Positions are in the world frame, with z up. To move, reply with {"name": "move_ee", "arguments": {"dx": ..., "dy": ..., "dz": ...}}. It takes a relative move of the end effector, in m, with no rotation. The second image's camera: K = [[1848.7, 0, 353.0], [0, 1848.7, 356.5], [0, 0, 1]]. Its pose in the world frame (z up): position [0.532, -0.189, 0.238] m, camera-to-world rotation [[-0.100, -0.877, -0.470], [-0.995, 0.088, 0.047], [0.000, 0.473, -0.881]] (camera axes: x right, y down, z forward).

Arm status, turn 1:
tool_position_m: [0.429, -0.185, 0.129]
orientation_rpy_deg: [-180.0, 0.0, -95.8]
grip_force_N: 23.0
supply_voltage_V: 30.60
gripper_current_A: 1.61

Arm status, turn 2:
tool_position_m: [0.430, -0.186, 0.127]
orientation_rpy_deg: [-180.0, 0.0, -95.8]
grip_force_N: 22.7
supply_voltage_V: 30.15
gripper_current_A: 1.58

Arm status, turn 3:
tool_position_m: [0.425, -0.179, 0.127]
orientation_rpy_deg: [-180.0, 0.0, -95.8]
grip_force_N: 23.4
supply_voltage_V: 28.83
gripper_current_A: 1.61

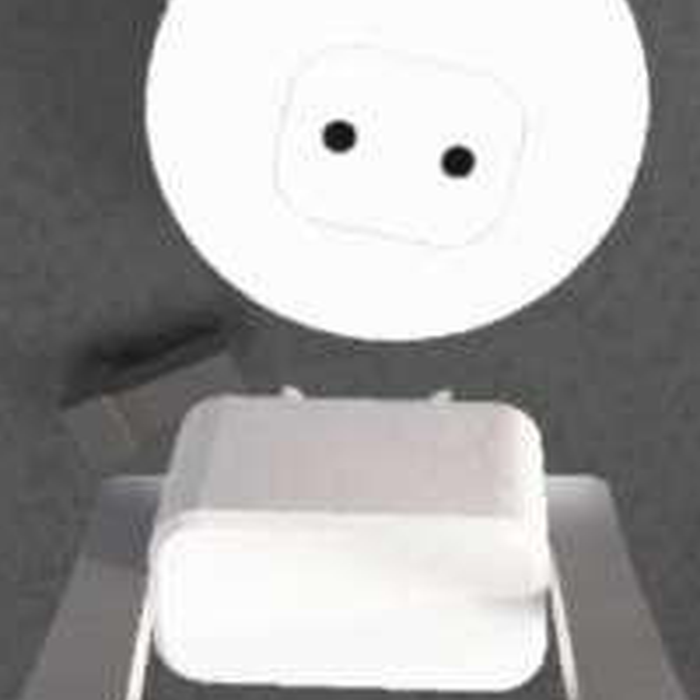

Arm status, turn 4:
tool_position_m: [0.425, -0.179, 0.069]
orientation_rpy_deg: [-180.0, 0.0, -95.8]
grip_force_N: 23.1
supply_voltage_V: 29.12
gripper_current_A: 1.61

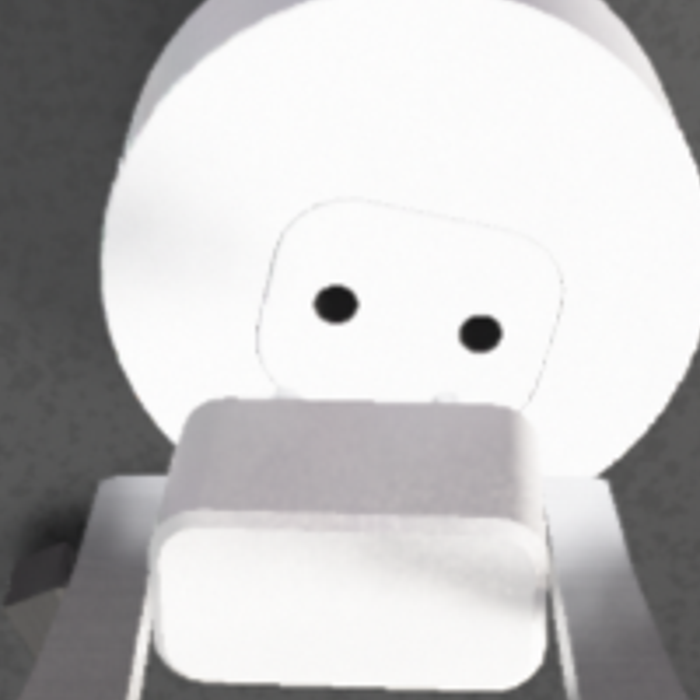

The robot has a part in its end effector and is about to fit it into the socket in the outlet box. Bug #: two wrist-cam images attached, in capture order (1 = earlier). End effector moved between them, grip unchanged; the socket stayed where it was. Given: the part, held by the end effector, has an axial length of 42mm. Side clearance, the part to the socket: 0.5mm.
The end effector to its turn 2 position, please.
{"name": "move_ee", "arguments": {"dx": 0.005, "dy": -0.007, "dz": 0.058}}
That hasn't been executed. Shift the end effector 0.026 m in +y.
{"name": "move_ee", "arguments": {"dx": 0.000, "dy": 0.026, "dz": 0.000}}
